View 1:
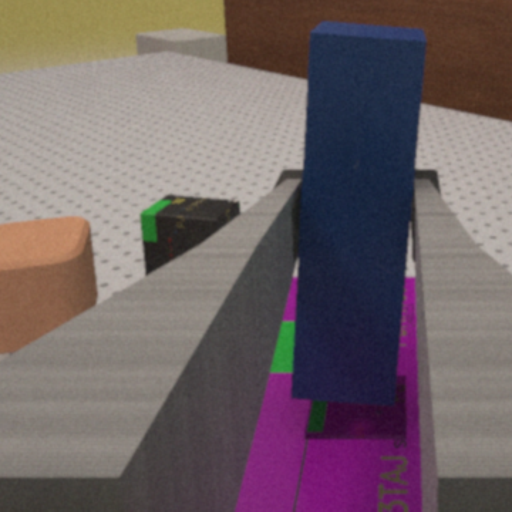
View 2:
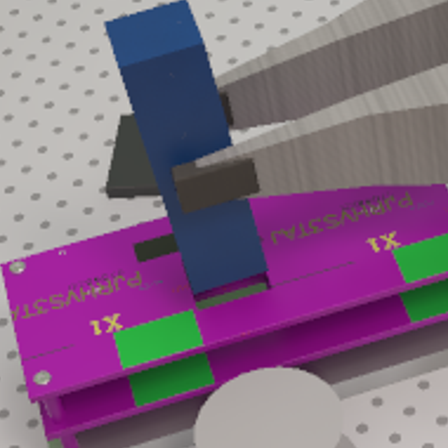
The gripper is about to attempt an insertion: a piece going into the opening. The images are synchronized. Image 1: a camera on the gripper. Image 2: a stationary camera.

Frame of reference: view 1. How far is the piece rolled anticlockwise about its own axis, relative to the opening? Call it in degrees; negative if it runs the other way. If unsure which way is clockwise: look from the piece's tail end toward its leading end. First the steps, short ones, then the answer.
Across its leading end, its midline runs from (298, 368) to (394, 375)
Matched to the opening, that would run from (298, 368) to (394, 375)
So it's rolled about 0°
=> 0
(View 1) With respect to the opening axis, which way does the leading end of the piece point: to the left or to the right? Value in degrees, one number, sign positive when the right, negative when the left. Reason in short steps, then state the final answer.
Leading end at (346, 371)
50 mm back along its center line: (359, 187)
If it were straight, that would be at (342, 188)
The difference has a component of 17.0 px to the right
At about 4.16 px/mm, that's 17.0 / 4.16 = 4.1 mm
Its tail end leans asin(4.1 / 50) = 5° that way, so its leading end points to the left
=> -5
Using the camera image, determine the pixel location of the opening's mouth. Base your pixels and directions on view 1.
(358, 405)
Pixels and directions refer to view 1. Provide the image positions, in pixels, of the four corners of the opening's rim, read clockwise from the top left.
(315, 375), (406, 375), (406, 439), (303, 439)
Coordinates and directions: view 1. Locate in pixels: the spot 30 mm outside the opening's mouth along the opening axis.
(356, 301)
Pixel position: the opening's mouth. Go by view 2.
(226, 273)
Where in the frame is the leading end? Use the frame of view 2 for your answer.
(222, 258)
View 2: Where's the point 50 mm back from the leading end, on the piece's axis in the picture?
(185, 137)
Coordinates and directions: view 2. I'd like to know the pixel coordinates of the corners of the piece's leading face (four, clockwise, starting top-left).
(178, 246), (250, 223), (268, 270), (193, 294)
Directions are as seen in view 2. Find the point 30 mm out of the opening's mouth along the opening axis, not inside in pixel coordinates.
(209, 208)
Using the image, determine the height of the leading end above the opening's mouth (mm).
10.0 mm
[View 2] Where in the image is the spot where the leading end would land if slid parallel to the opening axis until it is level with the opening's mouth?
(228, 279)
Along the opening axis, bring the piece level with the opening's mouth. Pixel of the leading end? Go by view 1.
(347, 405)
